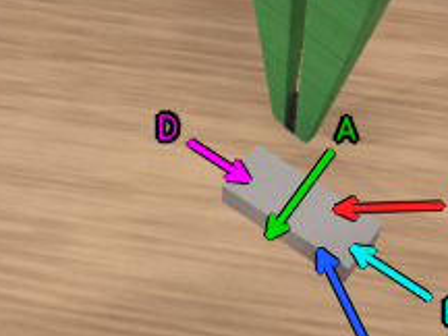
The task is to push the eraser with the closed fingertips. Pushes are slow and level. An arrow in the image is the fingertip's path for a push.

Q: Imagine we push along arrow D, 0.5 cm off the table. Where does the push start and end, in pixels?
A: From [191, 143] to [246, 179]

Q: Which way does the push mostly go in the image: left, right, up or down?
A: right

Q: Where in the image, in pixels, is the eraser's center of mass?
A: [300, 212]

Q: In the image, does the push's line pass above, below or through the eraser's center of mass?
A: Through it

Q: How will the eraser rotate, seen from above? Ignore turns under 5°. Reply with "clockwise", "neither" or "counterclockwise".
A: neither
